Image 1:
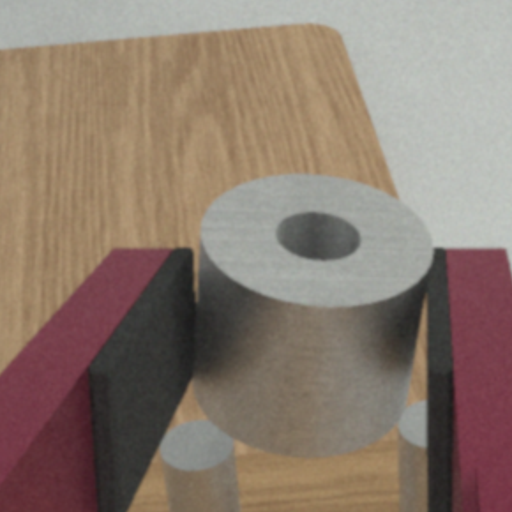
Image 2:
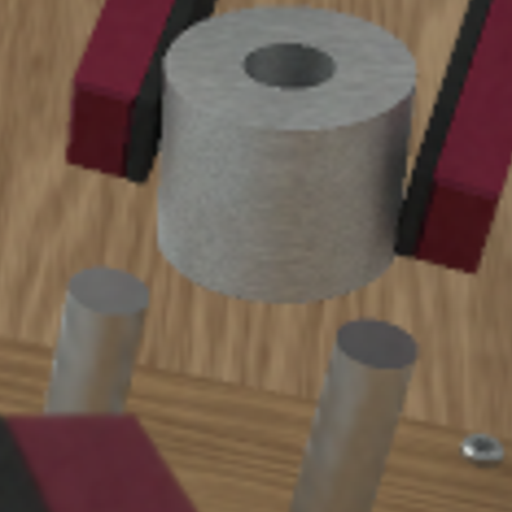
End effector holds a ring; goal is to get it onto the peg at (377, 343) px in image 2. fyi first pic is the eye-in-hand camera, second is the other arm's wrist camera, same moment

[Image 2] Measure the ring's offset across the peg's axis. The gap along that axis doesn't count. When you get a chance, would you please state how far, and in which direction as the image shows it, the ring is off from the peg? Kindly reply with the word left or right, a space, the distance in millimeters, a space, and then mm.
left 13.5 mm
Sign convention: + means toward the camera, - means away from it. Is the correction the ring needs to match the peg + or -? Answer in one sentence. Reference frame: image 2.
The correction is +.
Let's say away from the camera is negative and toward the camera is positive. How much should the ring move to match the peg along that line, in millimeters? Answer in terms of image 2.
+0.8 mm
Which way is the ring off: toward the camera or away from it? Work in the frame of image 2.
Away from the camera, 0.8 mm.
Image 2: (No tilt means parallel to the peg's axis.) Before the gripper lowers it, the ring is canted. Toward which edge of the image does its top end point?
Left
